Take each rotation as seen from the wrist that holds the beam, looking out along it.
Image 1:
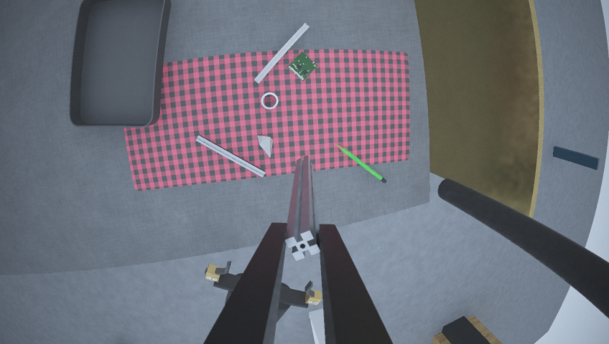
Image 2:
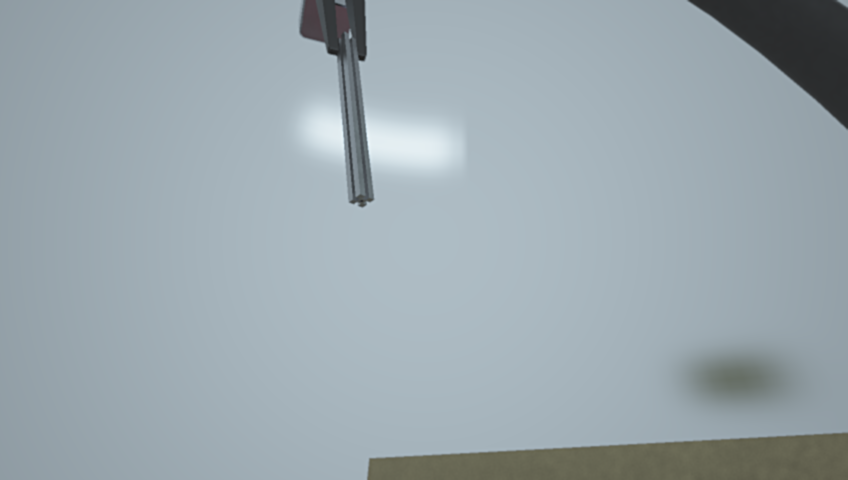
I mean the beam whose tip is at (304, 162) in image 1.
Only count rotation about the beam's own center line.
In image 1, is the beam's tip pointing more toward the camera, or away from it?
Away
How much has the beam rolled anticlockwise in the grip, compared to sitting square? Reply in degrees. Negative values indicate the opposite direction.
+26.0
